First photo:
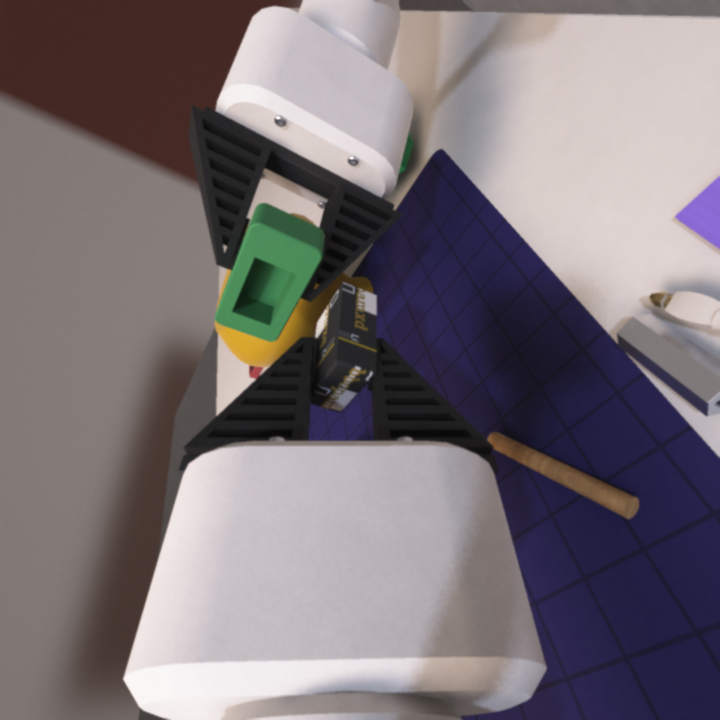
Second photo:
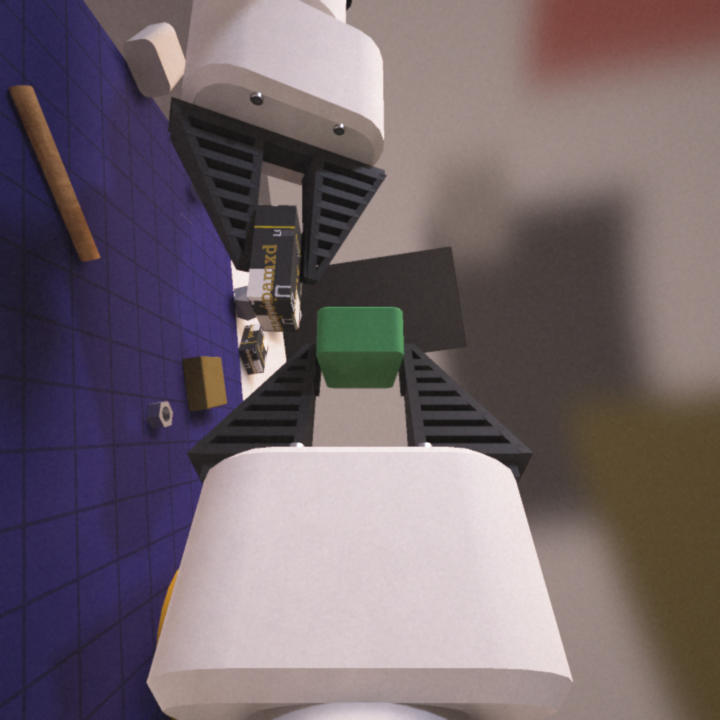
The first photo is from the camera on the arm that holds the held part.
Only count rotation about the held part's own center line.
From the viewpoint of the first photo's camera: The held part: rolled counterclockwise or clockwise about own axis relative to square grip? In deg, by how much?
clockwise, 25°

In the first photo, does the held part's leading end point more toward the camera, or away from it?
away
